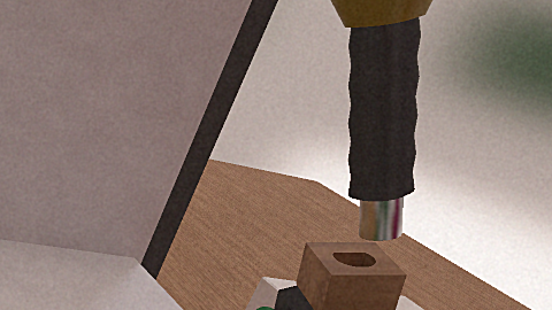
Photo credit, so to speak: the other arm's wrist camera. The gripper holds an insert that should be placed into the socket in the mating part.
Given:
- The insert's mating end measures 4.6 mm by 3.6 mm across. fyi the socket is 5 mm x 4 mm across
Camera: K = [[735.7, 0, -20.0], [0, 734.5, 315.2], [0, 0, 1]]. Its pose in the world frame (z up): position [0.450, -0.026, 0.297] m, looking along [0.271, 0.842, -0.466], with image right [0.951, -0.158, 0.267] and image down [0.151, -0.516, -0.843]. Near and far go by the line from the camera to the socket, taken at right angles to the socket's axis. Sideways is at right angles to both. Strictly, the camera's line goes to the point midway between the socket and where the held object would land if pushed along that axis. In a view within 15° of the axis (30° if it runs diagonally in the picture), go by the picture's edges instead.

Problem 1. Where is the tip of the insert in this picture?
[379, 234]

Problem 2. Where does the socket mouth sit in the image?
[354, 258]

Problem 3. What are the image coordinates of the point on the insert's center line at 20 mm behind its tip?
[383, 58]

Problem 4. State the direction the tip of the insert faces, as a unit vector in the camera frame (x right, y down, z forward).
[0.19, 0.90, 0.39]

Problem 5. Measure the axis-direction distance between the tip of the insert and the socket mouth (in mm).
5.1 mm

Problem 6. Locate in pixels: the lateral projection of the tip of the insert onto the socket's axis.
[364, 220]

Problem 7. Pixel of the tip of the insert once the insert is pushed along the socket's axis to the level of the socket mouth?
[368, 272]

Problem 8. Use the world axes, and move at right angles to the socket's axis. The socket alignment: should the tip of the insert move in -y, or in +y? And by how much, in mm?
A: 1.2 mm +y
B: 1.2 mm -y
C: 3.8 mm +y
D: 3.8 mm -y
C

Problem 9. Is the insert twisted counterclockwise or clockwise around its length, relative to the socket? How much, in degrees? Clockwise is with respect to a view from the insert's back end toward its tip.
counterclockwise, 31 degrees

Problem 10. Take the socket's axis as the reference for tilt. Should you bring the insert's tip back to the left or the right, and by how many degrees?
The left, 13°

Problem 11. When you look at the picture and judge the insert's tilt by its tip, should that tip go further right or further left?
The tip should go further left.

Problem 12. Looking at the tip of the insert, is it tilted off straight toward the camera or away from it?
Toward

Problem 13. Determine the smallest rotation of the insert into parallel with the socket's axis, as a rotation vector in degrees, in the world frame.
[9, 9, 3]

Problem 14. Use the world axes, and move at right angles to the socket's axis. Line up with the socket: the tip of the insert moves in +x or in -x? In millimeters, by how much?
+x, 0.5 mm

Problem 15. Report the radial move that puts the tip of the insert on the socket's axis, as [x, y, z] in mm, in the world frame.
[0.5, 3.8, 0.2]

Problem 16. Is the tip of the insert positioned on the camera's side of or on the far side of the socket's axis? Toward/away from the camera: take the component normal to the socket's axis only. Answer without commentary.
camera's side

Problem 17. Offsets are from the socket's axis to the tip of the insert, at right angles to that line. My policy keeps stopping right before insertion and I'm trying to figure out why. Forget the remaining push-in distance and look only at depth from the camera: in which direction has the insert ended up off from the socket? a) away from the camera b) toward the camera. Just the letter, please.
b
